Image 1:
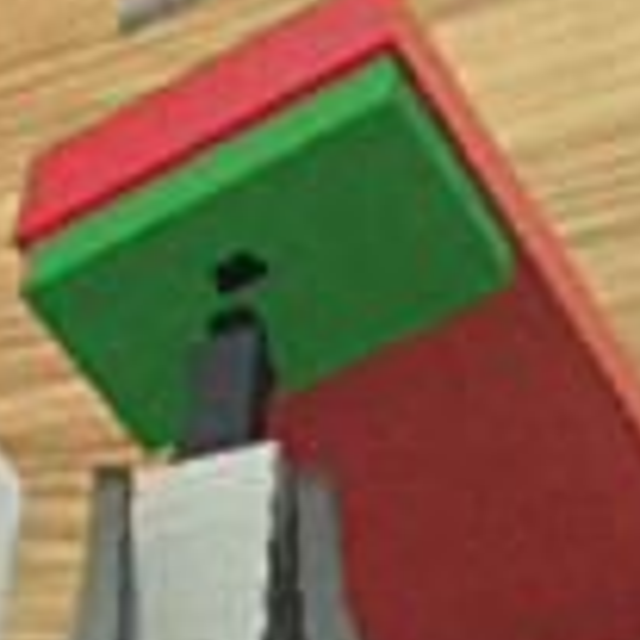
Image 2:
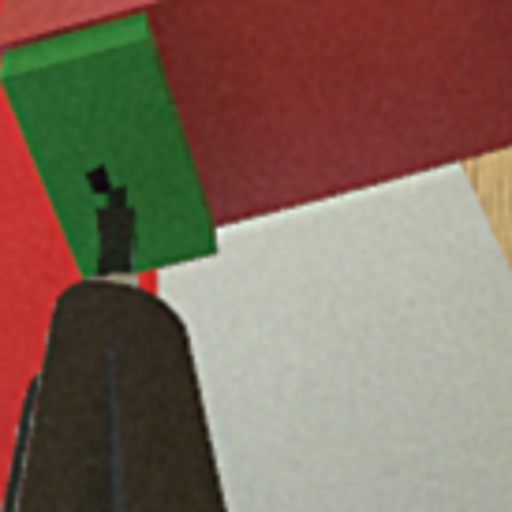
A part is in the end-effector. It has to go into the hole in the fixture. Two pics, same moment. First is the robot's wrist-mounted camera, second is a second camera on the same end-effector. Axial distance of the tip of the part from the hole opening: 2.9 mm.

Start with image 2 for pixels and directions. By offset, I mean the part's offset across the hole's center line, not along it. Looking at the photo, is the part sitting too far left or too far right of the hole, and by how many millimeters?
Too far right, 3 mm

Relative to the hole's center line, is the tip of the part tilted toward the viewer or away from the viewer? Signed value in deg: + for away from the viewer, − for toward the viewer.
-2

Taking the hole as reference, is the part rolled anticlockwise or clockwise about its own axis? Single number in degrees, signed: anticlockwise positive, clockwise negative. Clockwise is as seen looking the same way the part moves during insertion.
-13

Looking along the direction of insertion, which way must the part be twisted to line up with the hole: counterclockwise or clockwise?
counterclockwise
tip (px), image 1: (234, 318)
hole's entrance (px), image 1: (238, 272)
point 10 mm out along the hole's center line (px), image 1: (235, 340)
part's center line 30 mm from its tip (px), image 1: (211, 557)
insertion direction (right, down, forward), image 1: [0.00, -0.40, 0.92]
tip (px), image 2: (117, 198)
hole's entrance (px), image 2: (99, 181)
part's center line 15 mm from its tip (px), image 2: (116, 270)
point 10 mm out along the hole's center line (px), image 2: (98, 224)
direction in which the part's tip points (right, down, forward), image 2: [-0.01, -0.46, 0.89]
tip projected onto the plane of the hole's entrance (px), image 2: (117, 186)
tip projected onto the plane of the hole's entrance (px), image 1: (235, 299)
